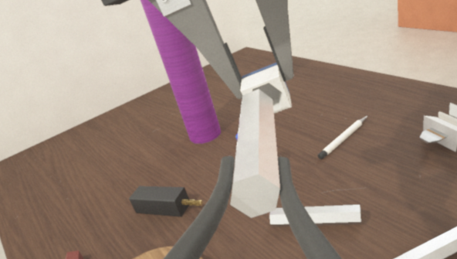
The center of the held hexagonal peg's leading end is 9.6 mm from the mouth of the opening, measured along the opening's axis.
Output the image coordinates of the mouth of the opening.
(266, 99)
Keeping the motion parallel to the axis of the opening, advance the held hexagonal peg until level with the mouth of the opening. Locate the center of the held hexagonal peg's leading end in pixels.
(256, 98)
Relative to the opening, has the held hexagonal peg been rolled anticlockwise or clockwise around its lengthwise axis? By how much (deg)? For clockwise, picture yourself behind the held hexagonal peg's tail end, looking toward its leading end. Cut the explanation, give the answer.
1° clockwise
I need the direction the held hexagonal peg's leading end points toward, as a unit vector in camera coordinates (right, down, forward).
[0.00, -0.47, 0.88]
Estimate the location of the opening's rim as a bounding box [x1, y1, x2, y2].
[250, 83, 282, 114]
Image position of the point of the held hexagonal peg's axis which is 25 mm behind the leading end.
(256, 124)
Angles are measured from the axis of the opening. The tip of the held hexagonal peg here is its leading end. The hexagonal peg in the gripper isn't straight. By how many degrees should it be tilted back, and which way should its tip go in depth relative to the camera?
2°, tip toward the camera
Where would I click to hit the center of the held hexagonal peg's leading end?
(256, 105)
